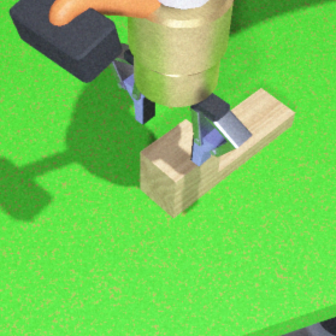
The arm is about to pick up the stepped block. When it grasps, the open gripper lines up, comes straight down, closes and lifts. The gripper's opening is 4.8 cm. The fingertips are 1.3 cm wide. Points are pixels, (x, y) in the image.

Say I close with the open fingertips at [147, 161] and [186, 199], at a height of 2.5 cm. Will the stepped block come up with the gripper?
Yes
